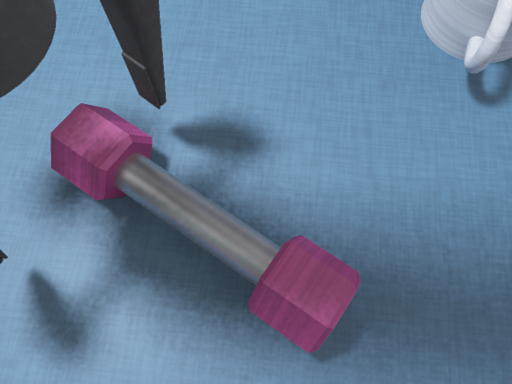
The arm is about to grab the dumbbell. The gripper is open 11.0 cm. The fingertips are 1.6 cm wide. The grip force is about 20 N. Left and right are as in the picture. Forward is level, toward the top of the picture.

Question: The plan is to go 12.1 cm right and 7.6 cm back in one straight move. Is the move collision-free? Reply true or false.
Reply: true
